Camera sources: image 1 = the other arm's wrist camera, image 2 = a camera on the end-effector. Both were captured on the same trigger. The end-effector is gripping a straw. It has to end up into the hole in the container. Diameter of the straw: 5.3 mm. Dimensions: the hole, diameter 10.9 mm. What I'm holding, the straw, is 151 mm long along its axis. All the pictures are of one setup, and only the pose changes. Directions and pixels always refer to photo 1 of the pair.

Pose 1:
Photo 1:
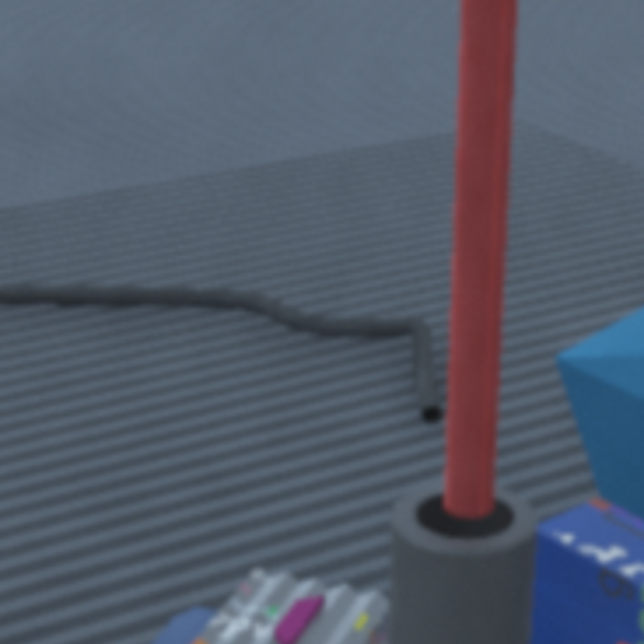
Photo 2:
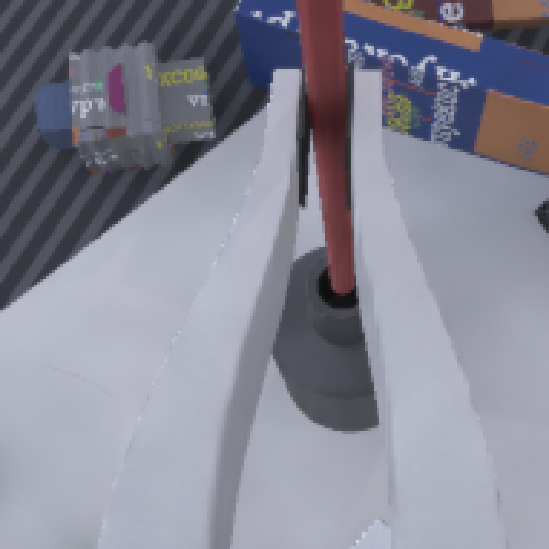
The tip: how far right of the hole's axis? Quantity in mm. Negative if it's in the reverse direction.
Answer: 0.4
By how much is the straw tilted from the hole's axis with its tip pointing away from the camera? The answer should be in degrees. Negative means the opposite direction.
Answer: 0
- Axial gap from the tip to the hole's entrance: 1.0 mm

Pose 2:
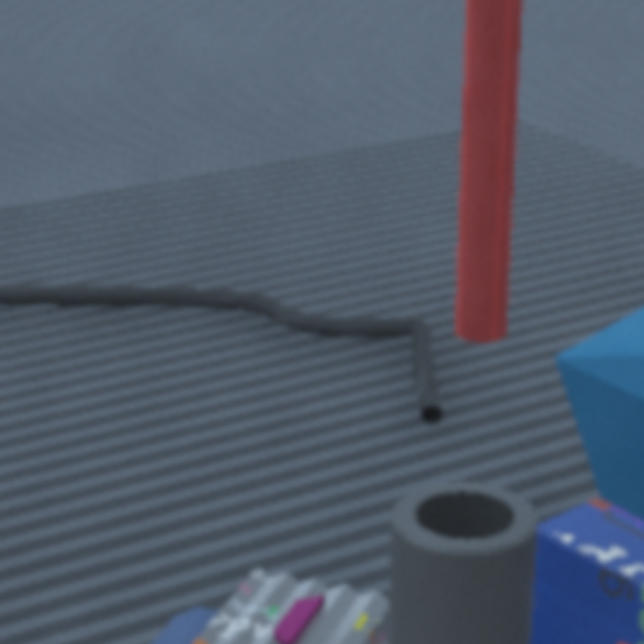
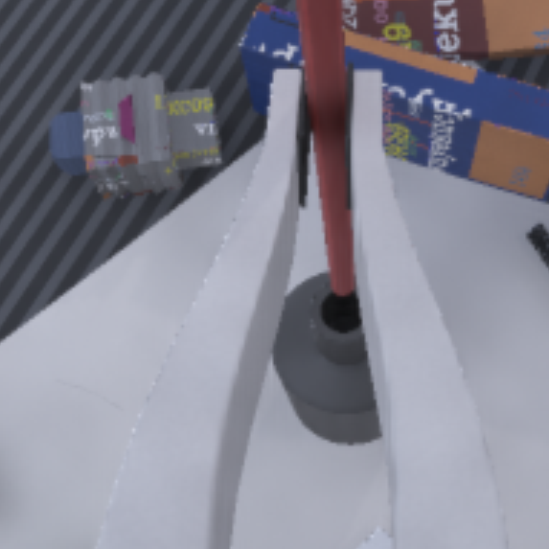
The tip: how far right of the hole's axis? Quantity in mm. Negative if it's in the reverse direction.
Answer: 0.9
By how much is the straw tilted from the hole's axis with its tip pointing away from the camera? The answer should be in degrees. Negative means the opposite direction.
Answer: 0
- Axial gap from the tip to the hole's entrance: 20.6 mm

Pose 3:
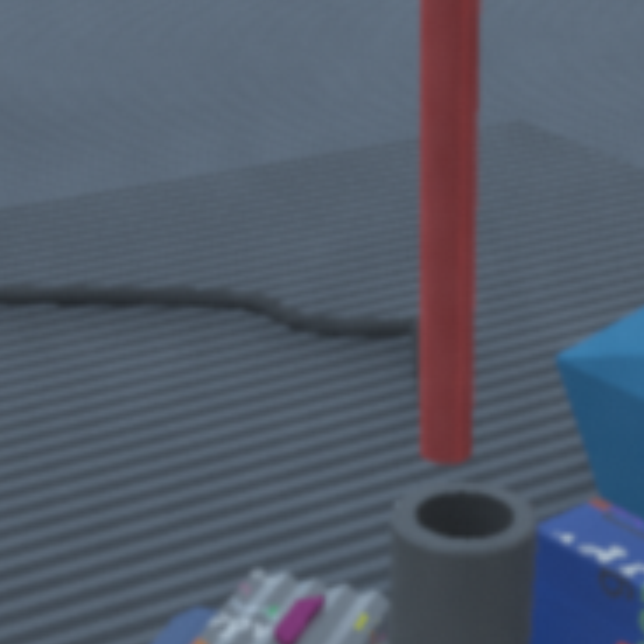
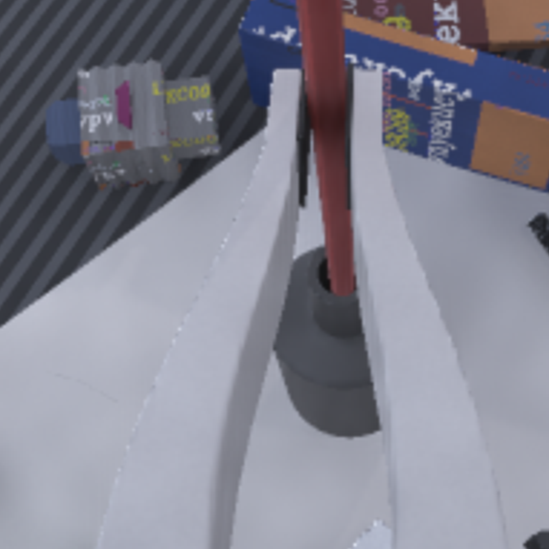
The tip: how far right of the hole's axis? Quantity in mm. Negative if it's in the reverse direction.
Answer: -2.1
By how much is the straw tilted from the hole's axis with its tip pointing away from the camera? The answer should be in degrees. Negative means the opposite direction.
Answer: 3
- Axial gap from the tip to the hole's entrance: 10.4 mm

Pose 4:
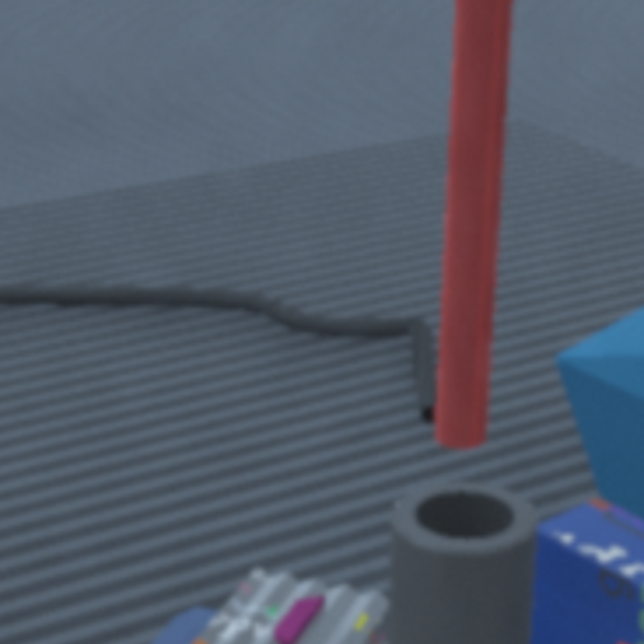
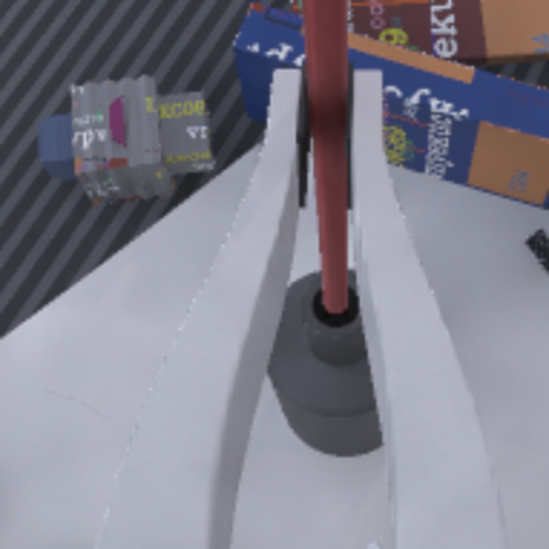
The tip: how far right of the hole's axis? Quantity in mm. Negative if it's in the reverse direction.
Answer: -0.7
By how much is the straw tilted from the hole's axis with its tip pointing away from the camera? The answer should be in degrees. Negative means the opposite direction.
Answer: 0
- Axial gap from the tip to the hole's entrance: 10.2 mm

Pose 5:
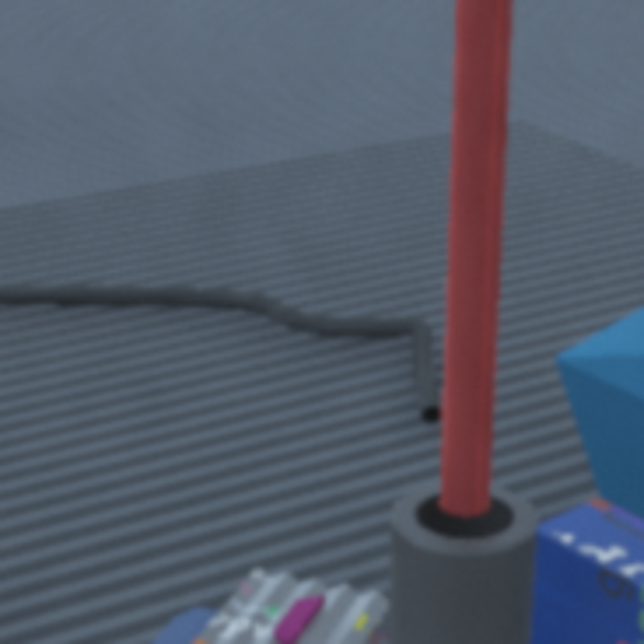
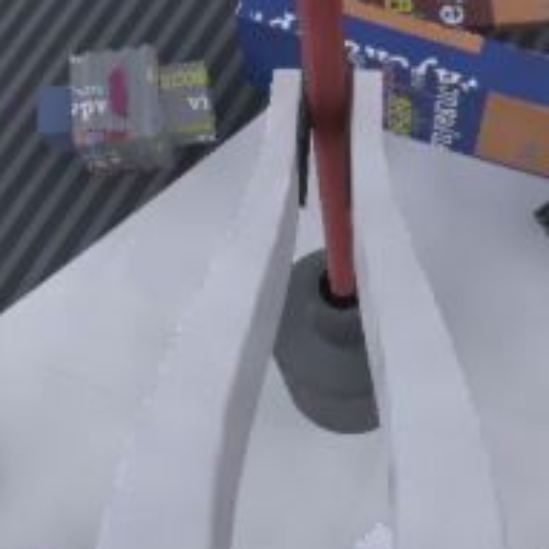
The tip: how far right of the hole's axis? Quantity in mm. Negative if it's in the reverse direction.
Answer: 0.0
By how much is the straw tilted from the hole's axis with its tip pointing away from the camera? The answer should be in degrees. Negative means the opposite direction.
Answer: 0
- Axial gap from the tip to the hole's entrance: 1.4 mm

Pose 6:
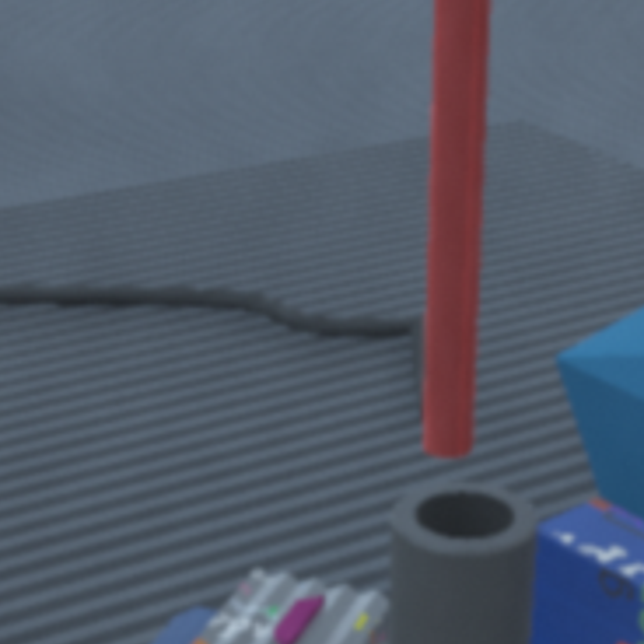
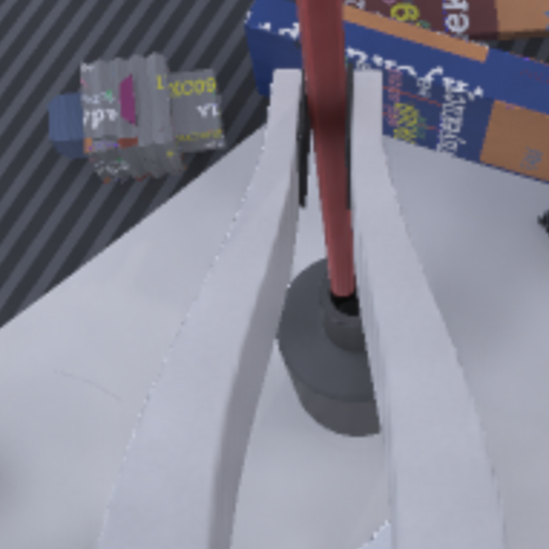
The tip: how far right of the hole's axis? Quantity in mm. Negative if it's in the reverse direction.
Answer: -2.0
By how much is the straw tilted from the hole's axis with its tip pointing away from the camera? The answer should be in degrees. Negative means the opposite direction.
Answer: 0
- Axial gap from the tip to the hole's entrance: 7.5 mm
